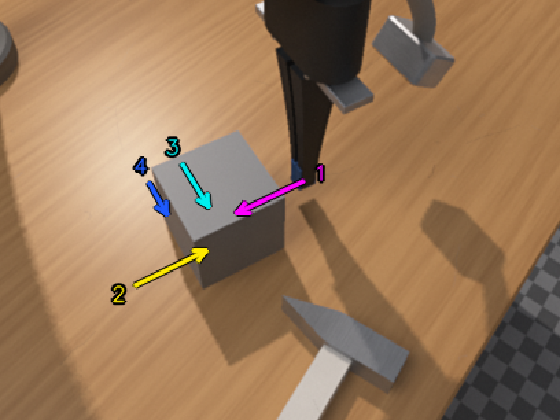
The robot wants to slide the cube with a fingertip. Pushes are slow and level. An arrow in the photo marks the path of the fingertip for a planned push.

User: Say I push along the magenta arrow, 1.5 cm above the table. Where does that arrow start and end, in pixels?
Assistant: From [303, 181] to [237, 212]

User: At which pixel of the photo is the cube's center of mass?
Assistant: [220, 209]

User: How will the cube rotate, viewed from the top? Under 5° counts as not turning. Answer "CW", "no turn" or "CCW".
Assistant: no turn
